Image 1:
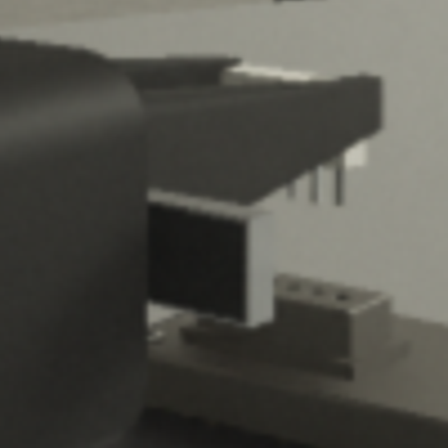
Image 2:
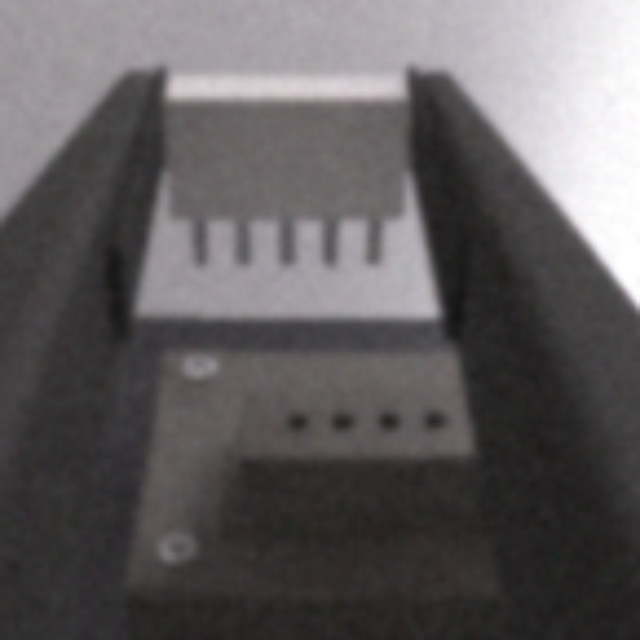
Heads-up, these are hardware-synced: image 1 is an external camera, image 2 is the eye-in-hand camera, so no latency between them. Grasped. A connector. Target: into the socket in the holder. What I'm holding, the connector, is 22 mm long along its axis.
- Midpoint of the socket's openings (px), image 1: [292, 286]
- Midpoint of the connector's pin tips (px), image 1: [292, 197]
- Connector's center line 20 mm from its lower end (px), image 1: [292, 87]
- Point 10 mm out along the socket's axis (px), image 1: [290, 230]
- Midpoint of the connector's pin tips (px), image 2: [286, 262]
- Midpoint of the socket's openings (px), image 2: [388, 421]
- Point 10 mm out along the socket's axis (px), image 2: [393, 351]
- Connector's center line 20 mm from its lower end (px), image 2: [286, 105]
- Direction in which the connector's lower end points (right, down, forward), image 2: [0.00, 0.92, 0.39]
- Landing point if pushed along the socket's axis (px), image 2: [287, 332]
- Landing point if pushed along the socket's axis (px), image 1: [293, 254]
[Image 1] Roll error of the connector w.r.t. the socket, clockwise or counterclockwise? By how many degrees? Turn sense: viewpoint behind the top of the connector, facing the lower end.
Counterclockwise, 1°
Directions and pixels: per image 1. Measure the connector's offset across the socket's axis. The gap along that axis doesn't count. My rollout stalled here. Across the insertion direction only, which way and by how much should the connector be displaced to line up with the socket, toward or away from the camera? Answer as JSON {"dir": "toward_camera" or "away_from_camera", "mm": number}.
{"dir": "toward_camera", "mm": 19.9}
